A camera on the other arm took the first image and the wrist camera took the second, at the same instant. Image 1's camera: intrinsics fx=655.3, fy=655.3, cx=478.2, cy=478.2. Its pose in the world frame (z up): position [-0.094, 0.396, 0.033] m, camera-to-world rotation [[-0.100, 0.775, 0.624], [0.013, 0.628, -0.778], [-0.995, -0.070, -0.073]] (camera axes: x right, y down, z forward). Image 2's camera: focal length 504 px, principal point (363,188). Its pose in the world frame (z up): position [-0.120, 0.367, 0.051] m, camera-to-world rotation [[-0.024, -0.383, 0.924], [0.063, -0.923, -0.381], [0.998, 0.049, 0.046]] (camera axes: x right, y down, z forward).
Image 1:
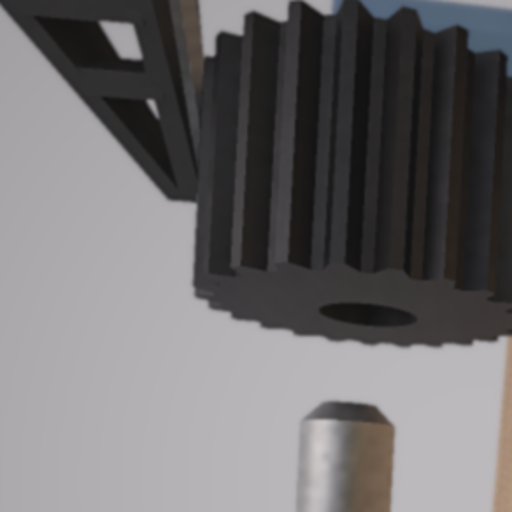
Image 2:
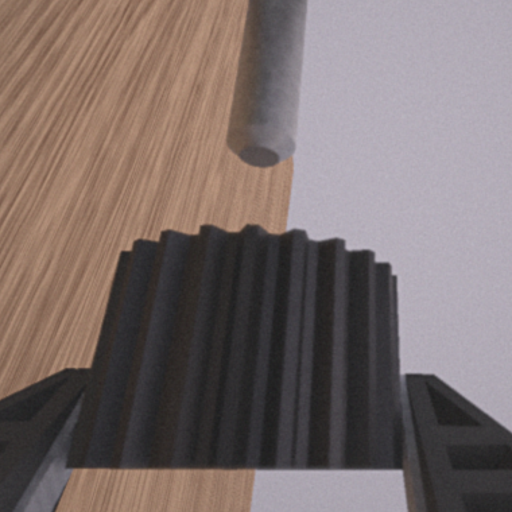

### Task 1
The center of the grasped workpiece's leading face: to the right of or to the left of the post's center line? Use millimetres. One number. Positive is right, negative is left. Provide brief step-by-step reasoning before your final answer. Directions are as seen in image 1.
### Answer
Leading end at (368,315), post at (349,404)
Gap along the axis ≈ 11.0 mm
Pushed straight on, it lands at (363,416)
Its miss has a component of 14.2 px right
Scale that way ≈ 10.22 px/mm
Offset = 14.2 / 10.22 = 1.4 mm
Answer: 1.4
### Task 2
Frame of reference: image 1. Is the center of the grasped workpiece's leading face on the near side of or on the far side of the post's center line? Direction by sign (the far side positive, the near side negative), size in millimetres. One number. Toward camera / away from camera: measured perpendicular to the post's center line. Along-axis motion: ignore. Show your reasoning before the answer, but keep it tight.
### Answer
Image 1: leading end at (368,315), post at (349,404)
Image 2: leading end at (263,280), post at (259,157)
Let g be the gap along the axis, d the offset away from image 1's camera, and s the offset to the right in image 1
s ≈ 1.4 mm
In image 1 it looks 9.8 mm out along the axis: 1.0 g - 0.09 d = 9.8
In image 2 it looks 16.1 mm out along the axis: 0.85 g + 0.5 d + 0.15 s = 16.1
Solving: g = 11.0 mm, d = 13.1 mm
Answer: 13.1
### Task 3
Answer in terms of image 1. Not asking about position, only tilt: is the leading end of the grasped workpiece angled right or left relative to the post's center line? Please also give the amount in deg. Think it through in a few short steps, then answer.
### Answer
Leading end at (368,315)
20 mm back along its center line: (378,132)
If it were straight, that would be at (378,132)
The difference has a component of 0.0 px right
At about 9.35 px/mm, that's 0.0 / 9.35 = 0.0 mm
Its tail end leans asin(0.0 / 20) = 0° that way
Answer: 0°
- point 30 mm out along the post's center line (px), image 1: (367,69)
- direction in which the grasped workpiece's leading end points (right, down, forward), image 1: [-0.05, 1.00, 0.01]
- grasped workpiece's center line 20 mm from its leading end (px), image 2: (245,450)
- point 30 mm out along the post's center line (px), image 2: (225,433)
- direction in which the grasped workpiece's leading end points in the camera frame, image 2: [0.00, -0.87, 0.48]
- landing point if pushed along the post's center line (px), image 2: (270,206)
